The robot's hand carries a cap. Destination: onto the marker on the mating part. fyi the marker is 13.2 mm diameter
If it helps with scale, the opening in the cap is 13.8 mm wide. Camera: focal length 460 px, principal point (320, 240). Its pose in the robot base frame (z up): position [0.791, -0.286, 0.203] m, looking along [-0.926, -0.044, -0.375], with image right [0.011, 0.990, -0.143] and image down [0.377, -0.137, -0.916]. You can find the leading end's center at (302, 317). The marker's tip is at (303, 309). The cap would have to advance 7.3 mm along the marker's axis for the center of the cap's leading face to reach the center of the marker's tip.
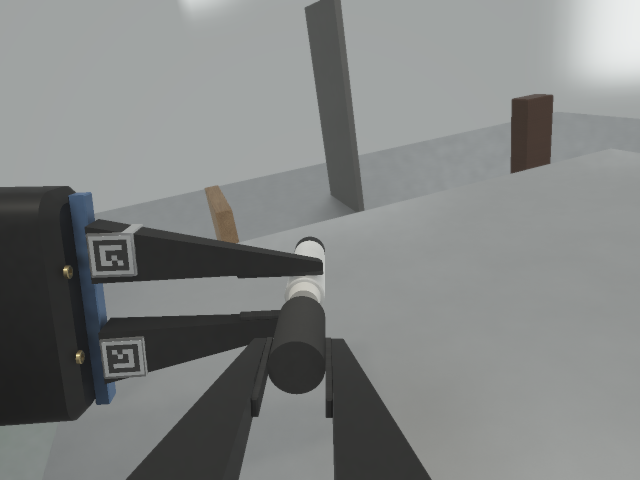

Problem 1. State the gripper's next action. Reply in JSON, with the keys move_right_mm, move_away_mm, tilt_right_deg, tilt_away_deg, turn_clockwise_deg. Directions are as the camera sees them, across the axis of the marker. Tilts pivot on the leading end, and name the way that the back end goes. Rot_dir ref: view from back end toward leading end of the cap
{"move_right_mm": 0.0, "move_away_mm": 0.0, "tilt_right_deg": 0, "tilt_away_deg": 0, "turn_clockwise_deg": 0}

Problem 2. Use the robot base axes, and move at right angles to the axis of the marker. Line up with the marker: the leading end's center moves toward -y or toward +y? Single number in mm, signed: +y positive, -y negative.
0.0

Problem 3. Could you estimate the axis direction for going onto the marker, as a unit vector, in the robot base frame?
[-0.99, 0.00, -0.15]

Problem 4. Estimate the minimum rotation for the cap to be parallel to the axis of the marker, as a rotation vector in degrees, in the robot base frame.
[0, 0, 0]
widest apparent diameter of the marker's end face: 10 px
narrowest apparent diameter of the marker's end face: 10 px
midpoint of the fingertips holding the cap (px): (299, 344)
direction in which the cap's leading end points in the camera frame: [0.01, -0.24, 0.97]
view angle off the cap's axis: 23 degrees
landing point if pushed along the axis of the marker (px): (303, 309)
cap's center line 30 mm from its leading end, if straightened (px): (297, 357)
